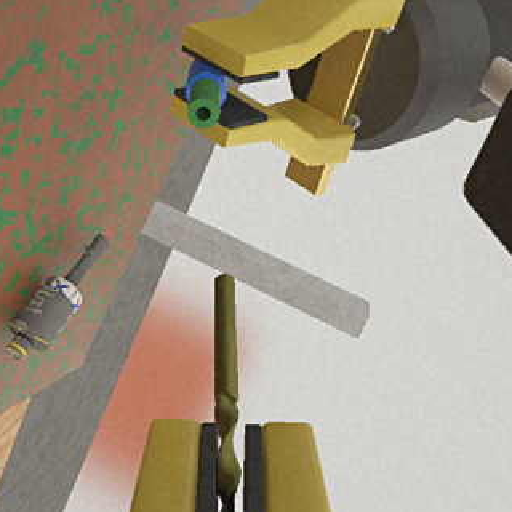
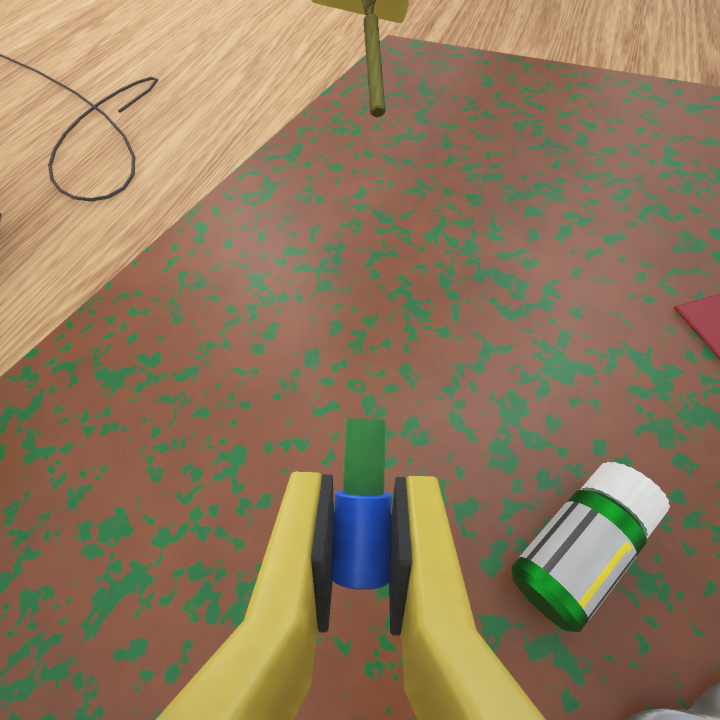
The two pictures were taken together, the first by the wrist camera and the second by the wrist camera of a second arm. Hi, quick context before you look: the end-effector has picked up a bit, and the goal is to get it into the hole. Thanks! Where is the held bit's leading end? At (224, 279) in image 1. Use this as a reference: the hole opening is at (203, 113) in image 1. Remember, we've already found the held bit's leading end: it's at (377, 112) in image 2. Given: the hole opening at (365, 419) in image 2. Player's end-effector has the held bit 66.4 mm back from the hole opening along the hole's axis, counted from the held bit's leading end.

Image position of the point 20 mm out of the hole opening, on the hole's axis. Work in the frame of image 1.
(199, 149)

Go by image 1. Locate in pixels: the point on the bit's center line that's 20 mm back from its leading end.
(226, 378)

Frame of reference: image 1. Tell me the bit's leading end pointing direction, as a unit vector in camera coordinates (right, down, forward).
[0.01, -0.64, 0.76]

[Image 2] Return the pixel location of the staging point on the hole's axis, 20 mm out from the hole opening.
(368, 324)

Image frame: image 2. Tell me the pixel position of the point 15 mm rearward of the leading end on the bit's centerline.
(373, 52)

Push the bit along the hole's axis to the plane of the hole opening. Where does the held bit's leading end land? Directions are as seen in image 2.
(369, 418)

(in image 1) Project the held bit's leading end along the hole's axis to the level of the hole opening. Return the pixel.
(229, 116)

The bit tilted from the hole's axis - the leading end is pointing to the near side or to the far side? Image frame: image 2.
far side

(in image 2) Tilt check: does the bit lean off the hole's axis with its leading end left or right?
right

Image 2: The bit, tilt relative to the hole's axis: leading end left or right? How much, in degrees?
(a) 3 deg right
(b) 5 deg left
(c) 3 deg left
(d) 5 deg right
d

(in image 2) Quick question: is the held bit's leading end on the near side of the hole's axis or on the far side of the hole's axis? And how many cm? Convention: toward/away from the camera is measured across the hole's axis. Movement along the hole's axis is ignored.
0.66 cm to the near side

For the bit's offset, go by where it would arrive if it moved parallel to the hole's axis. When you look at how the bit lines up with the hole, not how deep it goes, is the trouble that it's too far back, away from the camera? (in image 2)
No
